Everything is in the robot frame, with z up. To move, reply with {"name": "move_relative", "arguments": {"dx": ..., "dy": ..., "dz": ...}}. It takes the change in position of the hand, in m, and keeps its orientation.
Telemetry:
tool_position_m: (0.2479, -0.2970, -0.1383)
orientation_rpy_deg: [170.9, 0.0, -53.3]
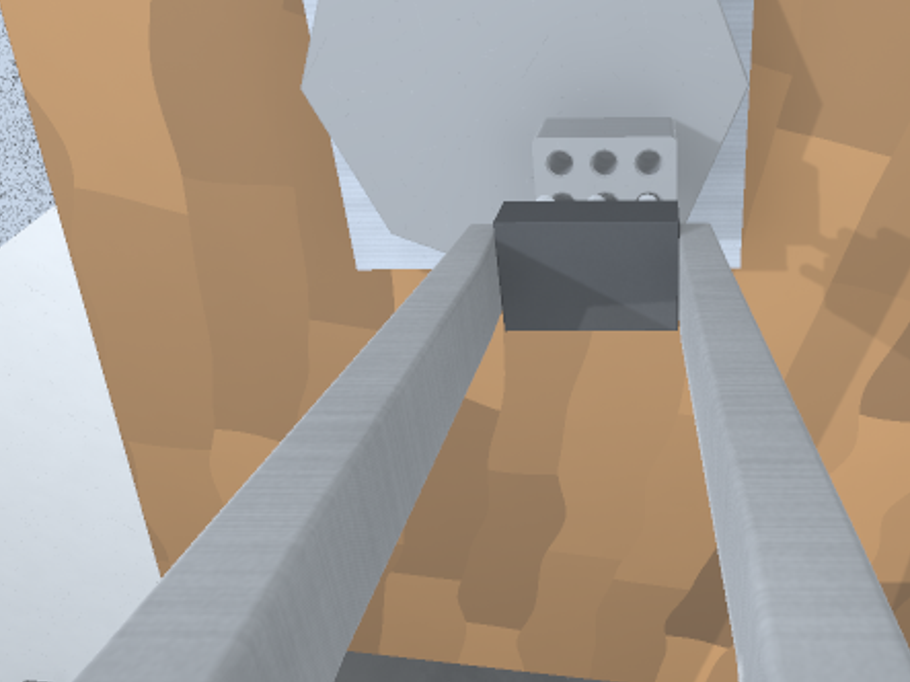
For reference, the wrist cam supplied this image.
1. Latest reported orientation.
[170.9, 0.0, -53.3]
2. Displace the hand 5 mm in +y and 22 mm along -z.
{"name": "move_relative", "arguments": {"dx": 0.0000, "dy": 0.0050, "dz": -0.0220}}
